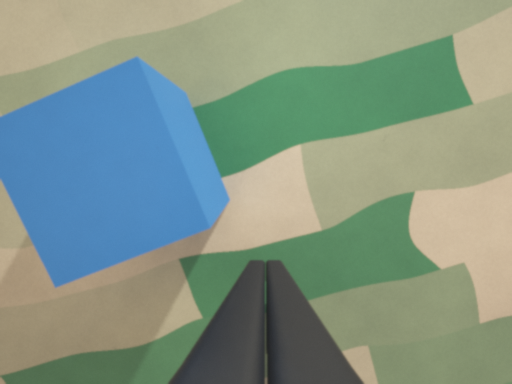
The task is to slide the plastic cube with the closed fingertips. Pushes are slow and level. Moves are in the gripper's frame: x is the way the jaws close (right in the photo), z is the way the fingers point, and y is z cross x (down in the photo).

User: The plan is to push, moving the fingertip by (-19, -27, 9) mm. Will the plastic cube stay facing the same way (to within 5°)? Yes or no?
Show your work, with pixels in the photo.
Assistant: The push goes from (265, 275) to (203, 188).
In the photo, it goes mostly up.
The center of mass is at (132, 172). Projected to the push's height, it's at (146, 170).
The push's line passes right of the center of mass.
Pushing up, right of the center of mass, turns it counterclockwise.
Answer: No
